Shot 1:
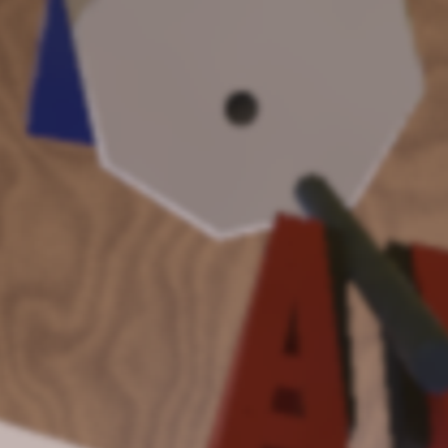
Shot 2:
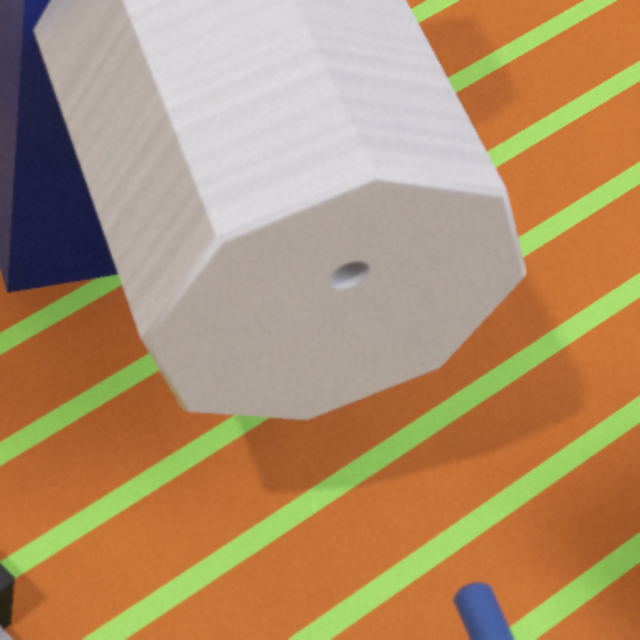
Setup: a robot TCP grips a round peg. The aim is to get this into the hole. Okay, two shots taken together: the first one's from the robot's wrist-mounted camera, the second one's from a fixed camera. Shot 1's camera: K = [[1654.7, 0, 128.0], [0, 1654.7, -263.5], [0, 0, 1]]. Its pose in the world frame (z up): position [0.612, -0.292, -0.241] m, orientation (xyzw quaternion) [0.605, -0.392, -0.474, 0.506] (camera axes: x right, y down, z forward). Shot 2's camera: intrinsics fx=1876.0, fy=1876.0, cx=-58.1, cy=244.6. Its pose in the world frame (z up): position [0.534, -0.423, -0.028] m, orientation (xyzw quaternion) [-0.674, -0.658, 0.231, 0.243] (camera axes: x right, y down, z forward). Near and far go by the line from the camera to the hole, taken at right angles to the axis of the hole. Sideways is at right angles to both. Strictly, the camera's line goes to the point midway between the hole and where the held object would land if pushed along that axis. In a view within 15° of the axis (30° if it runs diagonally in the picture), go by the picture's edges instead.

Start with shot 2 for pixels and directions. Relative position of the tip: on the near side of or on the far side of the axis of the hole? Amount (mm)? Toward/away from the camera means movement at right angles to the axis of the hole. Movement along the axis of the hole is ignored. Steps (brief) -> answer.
Shot 2: tip at (470, 589), hole at (349, 275)
Shot 1: tip at (311, 191), hole at (241, 108)
Let g be the gap along the axis, d the offset away from shot 2's camera, and s the offset to the right in shot 2
s ≈ -1.8 mm
In shot 2 it looks 34.9 mm out along the axis: 0.84 g + 0.55 d = 34.9
In shot 1 it looks 11.6 mm out along the axis: 0.23 g - 0.91 d - 0.34 s = 11.6
Solving: g = 42.4 mm, d = -1.4 mm
Final answer: Near side, 1.4 mm
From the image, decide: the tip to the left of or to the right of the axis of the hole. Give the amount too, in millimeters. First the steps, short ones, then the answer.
Tip at (470, 589), hole at (349, 275)
Gap along the axis ≈ 42.5 mm
Pushed straight in, it lands at (332, 275)
Its miss has a component of 15.7 px left
Scale that way ≈ 8.59 px/mm
Offset = 15.7 / 8.59 = 1.8 mm
Final answer: Left, 1.8 mm
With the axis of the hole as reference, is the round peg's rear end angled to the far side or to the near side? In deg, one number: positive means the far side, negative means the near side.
1
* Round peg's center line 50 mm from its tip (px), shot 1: (416, 333)
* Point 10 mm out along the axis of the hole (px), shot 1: (251, 123)
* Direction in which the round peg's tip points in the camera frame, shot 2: [-0.22, -0.77, 0.60]
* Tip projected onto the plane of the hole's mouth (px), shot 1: (256, 114)
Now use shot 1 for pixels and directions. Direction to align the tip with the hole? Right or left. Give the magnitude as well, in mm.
Left, 2.1 mm
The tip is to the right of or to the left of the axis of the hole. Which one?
Right
